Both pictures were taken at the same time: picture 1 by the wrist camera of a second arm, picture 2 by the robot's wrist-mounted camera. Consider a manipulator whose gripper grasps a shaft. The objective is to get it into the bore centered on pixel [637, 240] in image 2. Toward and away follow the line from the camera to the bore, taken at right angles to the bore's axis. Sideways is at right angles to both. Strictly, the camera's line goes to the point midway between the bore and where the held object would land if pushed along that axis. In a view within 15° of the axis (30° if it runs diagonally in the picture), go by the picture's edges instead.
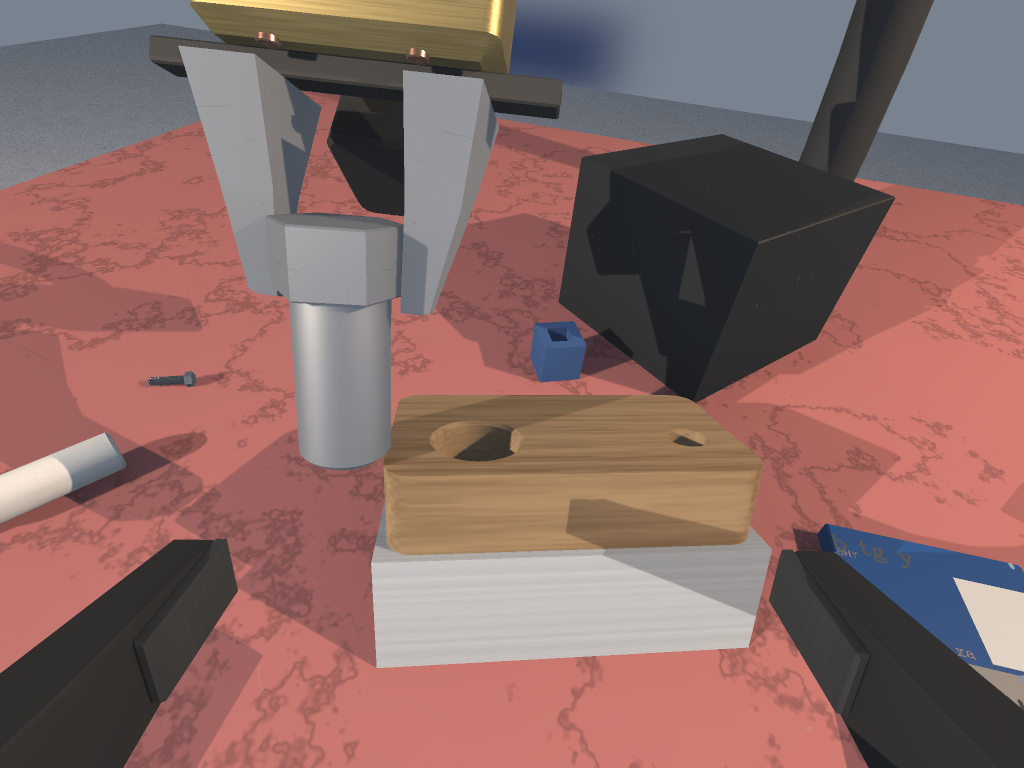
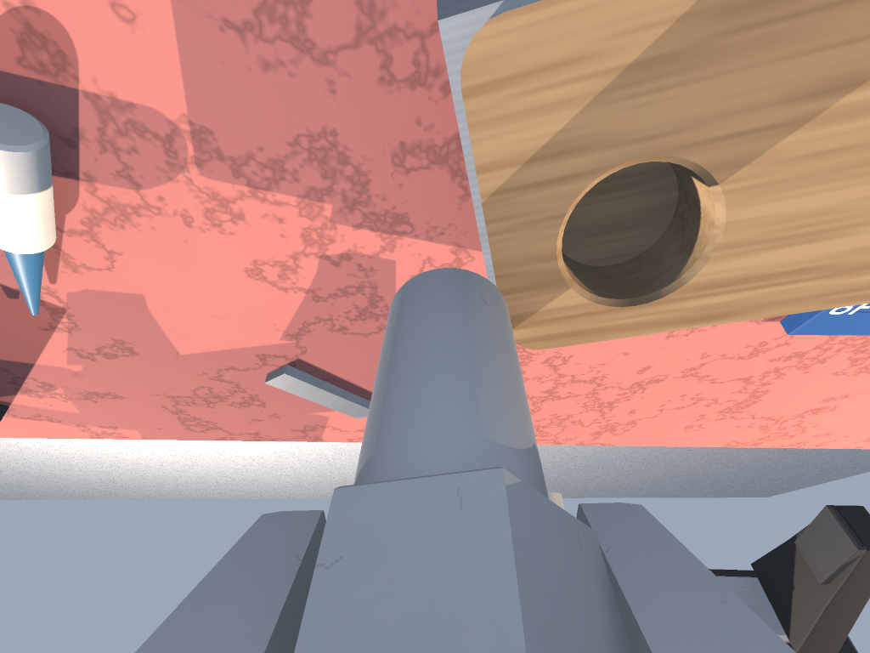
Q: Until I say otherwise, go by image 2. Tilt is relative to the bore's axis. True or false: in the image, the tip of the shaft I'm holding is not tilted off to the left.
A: False
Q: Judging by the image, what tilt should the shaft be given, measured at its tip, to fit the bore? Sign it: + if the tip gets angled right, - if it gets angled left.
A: 1.8°
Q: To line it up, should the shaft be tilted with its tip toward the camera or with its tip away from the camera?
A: Tilt it 3.3° with its tip away from the camera.
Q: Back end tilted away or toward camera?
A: away
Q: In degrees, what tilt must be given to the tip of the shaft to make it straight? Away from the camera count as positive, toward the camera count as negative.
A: +3.3°
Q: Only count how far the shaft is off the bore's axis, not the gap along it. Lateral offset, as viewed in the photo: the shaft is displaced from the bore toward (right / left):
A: Left
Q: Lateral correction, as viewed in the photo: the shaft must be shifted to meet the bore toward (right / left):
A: Right
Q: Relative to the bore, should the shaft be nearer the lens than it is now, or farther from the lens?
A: Nearer
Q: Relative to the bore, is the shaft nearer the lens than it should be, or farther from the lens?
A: Farther
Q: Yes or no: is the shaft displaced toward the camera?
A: No
